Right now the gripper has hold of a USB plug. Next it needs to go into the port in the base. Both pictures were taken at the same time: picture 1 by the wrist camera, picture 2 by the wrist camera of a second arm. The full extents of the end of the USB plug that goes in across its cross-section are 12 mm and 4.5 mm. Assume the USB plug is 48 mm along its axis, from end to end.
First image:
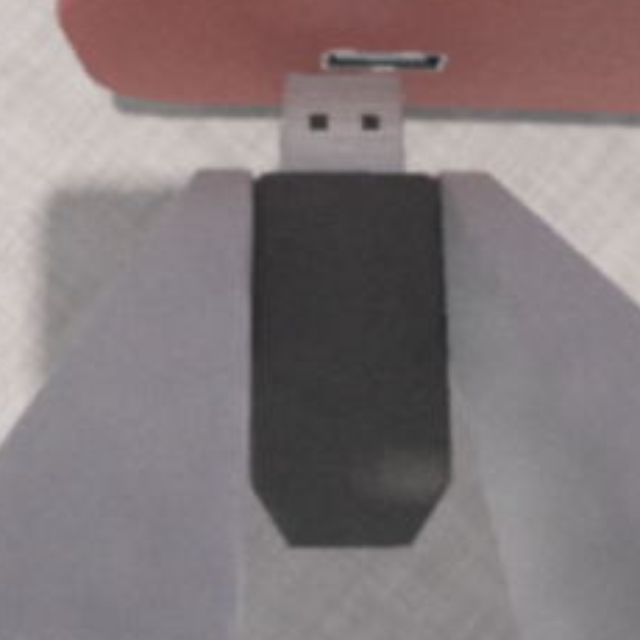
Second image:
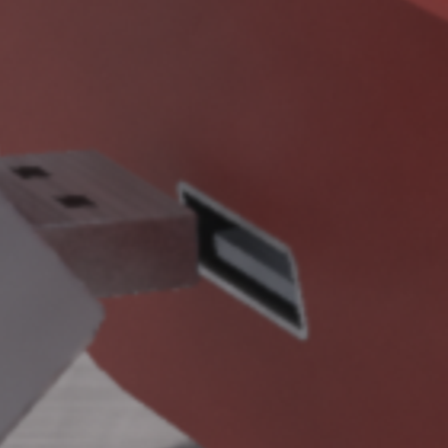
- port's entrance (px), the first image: [383, 61]
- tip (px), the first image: [341, 82]
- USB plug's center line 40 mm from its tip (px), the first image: [348, 468]
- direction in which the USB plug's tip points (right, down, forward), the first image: [0.01, -0.95, 0.30]
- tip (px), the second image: [148, 216]
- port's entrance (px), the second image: [242, 259]
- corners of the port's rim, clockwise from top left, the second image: [181, 188], [290, 255], [304, 332], [197, 263]
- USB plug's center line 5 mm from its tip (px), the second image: [67, 224]
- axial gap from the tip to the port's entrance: 3 mm
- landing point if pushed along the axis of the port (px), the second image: [195, 203]
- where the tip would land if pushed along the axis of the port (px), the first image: [341, 55]
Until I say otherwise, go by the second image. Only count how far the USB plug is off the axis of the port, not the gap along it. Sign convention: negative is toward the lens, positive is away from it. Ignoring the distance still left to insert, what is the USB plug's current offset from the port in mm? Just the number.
4
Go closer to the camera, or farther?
Closer.
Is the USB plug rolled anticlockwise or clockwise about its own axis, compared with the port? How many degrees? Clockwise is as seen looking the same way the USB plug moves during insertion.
0°
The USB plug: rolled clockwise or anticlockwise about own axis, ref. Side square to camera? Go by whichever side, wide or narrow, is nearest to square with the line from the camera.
clockwise
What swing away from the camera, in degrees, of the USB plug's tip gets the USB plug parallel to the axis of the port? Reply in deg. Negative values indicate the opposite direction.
-4
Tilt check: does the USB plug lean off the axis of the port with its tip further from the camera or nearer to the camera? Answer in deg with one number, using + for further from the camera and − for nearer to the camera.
4
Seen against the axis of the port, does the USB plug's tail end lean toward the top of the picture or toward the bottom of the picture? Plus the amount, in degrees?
up, 9°
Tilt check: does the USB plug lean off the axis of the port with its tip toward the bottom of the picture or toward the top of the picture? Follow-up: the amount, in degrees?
down, 9°
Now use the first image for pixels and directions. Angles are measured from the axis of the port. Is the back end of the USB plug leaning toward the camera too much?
Yes
